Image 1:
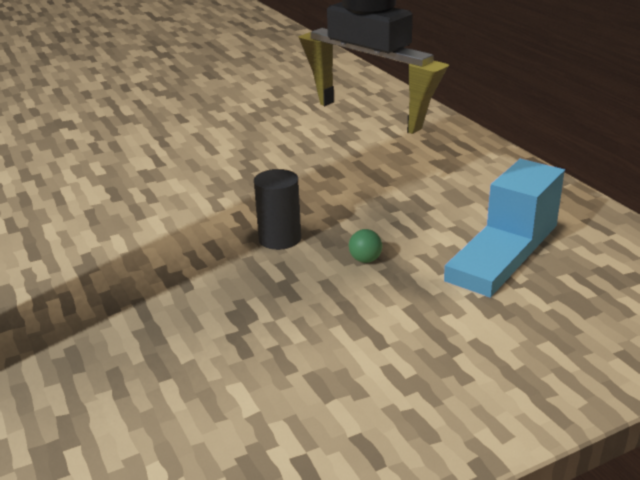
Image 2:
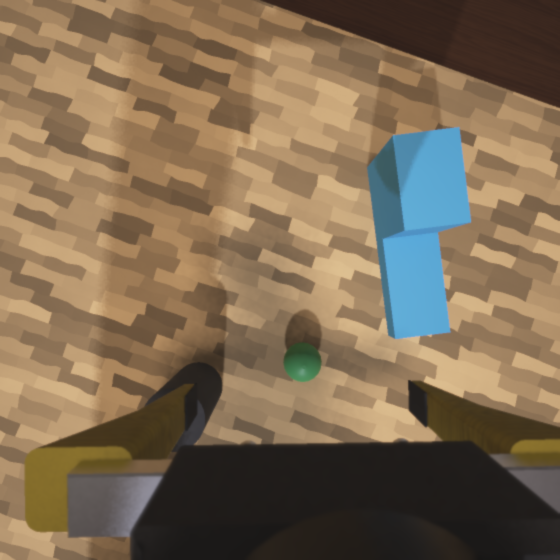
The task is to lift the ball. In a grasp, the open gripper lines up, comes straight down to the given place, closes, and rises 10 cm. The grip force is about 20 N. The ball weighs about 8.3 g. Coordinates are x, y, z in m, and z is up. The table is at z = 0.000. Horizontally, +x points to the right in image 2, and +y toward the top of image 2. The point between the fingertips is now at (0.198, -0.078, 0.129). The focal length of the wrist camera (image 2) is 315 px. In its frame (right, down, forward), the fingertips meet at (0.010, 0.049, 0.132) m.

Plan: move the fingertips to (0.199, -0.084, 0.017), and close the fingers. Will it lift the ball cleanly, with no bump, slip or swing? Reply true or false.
true

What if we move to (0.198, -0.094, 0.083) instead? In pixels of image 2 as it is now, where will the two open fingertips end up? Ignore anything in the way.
(218, 396) and (374, 393)

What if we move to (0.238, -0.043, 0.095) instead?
(289, 307) and (456, 305)

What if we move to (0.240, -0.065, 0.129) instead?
(297, 368) and (507, 365)

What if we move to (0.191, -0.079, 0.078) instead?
(209, 367) and (360, 365)

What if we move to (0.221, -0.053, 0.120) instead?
(255, 335) and (451, 332)

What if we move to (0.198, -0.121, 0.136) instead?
(193, 514) and (414, 510)

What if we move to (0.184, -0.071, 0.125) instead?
(166, 379) and (370, 376)
